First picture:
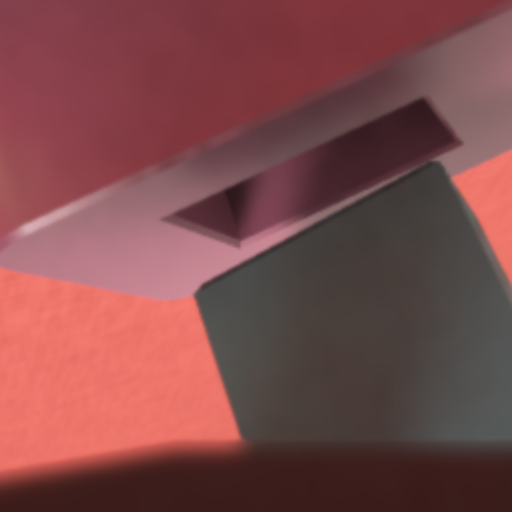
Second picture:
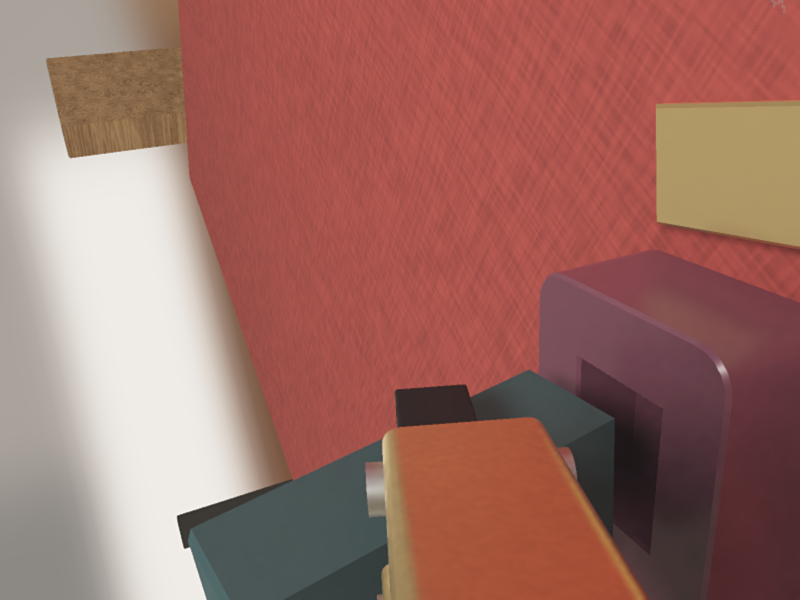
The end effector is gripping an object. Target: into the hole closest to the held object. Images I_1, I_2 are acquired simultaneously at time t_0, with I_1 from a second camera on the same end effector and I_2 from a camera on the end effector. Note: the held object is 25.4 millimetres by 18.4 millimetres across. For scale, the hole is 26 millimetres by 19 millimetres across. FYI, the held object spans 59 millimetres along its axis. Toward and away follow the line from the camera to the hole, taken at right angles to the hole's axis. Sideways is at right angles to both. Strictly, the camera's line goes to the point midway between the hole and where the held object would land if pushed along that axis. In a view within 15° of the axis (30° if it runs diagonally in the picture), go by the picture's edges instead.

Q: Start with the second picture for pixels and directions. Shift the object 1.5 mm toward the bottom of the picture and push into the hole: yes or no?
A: No. Tilt the object's tail end 8° toward the top of the picture and 3° to the far side, pivoting on its tip. Then make that move, and slide it straight in.
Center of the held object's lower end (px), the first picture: (344, 244)
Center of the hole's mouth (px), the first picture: (325, 178)
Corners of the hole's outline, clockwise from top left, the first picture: (167, 217), (423, 98), (458, 145), (242, 245)
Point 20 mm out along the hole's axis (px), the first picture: (397, 371)
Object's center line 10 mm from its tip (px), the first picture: (383, 336)
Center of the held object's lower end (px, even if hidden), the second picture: (574, 456)
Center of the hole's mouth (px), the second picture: (612, 452)
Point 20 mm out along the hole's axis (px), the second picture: (508, 490)
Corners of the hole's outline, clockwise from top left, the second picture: (578, 359), (659, 410), (647, 550), (574, 486)
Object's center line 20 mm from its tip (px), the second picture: (476, 510)
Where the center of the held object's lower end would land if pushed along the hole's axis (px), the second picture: (607, 444)
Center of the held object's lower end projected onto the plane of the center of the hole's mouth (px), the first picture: (322, 184)
